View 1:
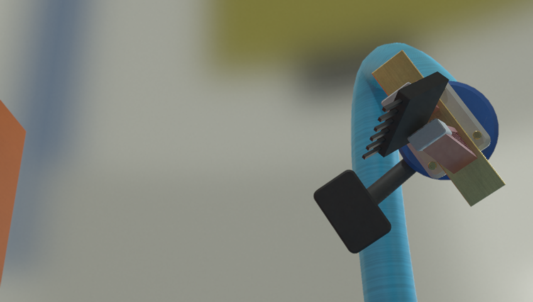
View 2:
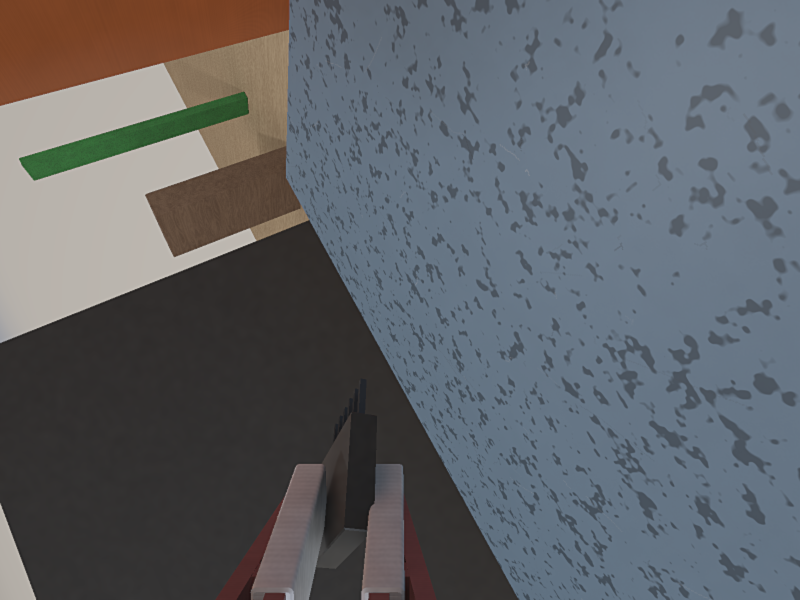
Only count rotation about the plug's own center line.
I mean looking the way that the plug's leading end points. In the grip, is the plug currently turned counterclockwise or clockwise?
Clockwise
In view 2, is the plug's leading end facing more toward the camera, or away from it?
Away
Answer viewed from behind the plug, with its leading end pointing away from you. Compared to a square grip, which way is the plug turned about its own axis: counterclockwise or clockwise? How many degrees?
19 deg clockwise
